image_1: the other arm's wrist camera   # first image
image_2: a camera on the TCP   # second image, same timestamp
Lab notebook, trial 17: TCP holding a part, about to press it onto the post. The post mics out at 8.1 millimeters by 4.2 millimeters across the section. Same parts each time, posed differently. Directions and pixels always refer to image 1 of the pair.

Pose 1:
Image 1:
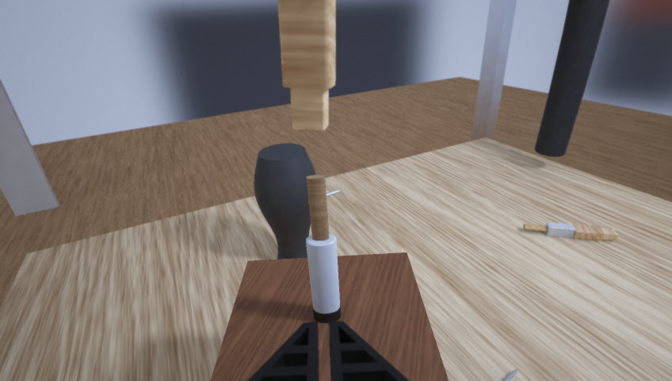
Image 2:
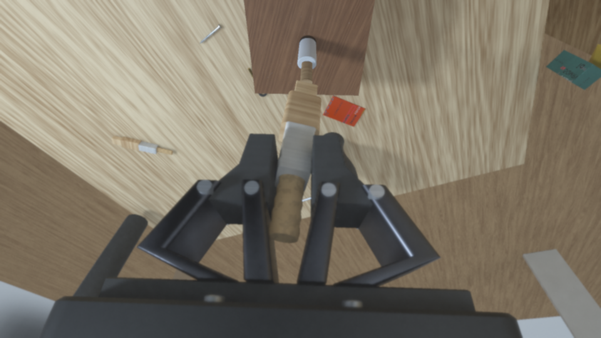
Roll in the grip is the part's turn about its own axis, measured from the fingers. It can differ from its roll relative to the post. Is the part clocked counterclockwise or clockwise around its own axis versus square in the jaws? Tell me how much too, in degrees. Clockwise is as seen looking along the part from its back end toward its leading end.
12° clockwise
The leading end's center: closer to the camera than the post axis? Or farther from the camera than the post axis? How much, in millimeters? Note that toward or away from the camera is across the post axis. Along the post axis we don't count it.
7.2 mm closer
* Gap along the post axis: 24.0 mm

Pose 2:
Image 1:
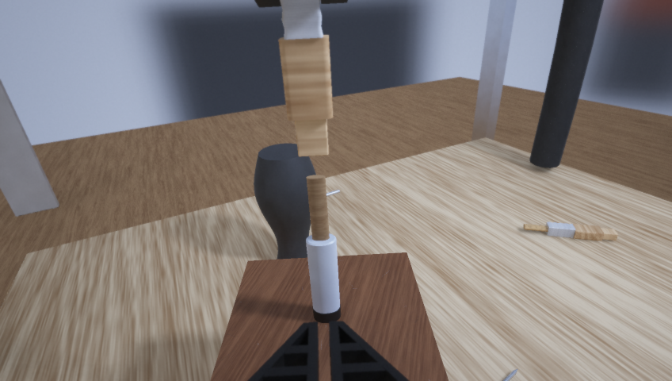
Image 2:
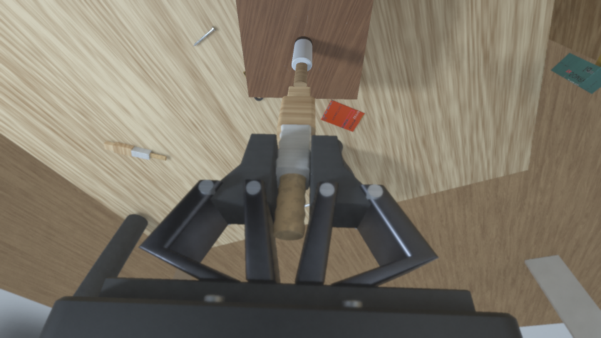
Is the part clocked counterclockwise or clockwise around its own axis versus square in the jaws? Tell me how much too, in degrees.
0°
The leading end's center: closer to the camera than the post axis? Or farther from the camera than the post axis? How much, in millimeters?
0.0 mm
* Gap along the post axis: 11.1 mm
